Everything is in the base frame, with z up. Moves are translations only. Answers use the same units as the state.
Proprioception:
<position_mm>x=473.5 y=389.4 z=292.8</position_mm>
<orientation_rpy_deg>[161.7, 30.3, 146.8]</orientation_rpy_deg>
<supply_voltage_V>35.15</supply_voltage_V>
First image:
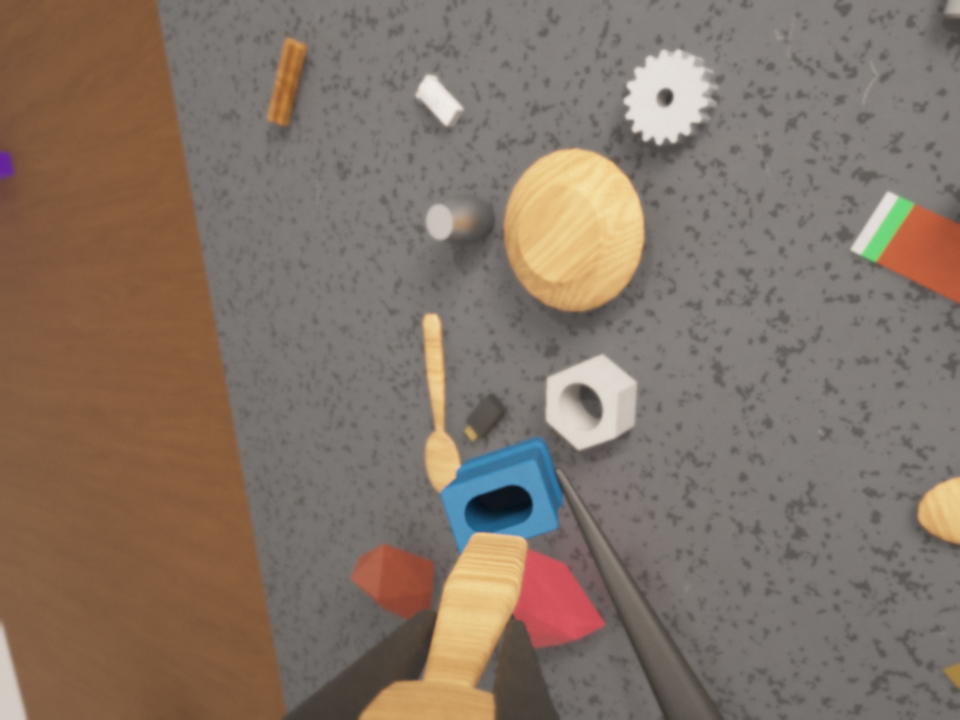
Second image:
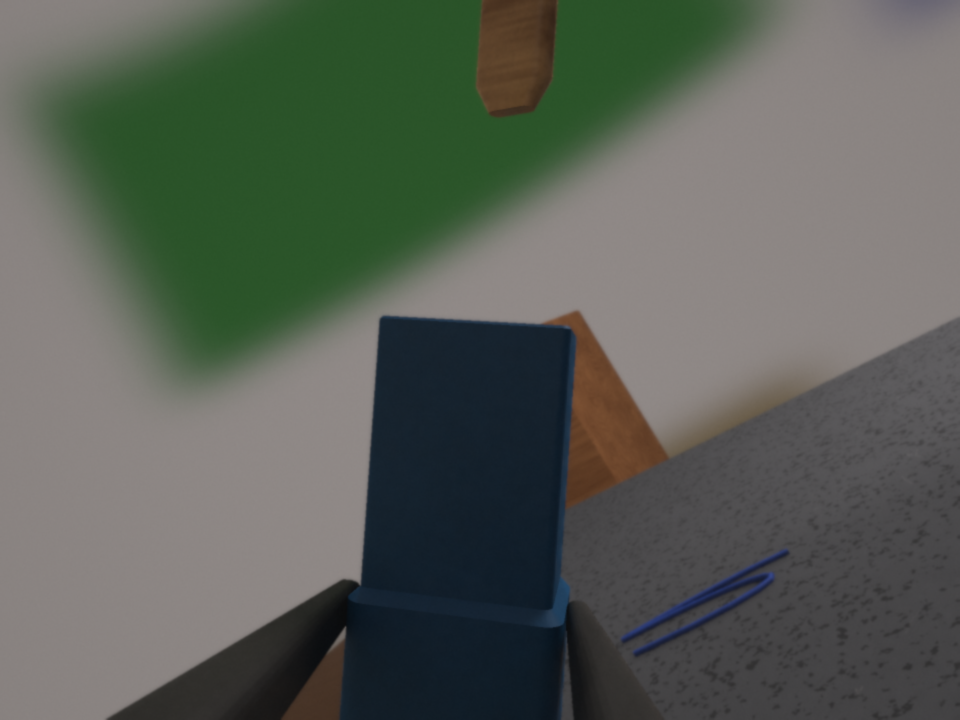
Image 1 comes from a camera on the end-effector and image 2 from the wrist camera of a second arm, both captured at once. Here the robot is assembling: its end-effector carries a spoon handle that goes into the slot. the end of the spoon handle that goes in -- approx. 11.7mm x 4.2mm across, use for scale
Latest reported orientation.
[161.7, 30.3, 146.8]

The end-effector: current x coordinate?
473.5 mm
